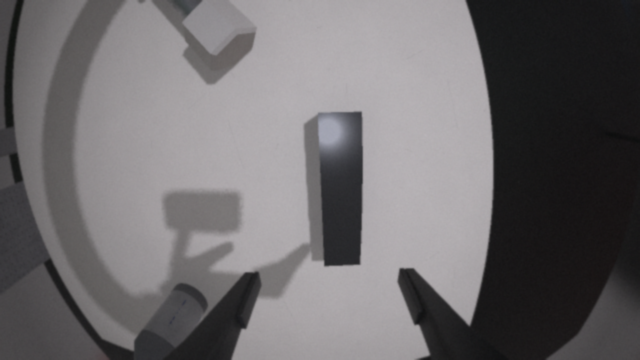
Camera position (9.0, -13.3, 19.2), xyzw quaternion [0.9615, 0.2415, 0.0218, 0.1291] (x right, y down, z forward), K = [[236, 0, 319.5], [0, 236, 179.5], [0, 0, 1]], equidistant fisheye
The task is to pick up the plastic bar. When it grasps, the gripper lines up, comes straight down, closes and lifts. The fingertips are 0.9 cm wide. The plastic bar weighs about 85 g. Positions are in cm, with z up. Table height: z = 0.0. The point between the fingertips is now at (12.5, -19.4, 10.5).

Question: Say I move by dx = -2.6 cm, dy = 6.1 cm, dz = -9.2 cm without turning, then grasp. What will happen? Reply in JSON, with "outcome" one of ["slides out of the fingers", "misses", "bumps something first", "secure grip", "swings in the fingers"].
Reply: {"outcome": "secure grip"}

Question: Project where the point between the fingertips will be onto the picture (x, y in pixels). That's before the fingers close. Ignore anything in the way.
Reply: (335, 124)

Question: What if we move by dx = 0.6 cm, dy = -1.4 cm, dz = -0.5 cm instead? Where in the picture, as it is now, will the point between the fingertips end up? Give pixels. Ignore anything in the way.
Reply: (326, 295)

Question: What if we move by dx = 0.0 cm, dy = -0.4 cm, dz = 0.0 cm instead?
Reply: (325, 285)

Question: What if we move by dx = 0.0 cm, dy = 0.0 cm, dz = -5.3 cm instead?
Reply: (328, 228)
